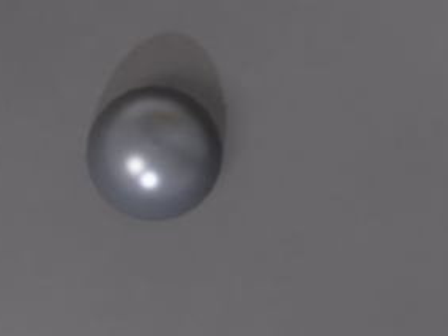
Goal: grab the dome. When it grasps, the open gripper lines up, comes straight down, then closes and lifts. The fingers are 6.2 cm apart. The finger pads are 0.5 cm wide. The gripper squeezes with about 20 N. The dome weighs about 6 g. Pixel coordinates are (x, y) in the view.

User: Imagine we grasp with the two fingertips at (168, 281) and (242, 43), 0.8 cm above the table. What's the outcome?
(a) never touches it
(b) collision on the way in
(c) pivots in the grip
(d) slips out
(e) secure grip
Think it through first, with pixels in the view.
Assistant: Way in: clear.
The fingers overlap it by 0.6 cm from their tips.
They meet a corner or a slope.
That's too steep for friction to hold.
Answer: d
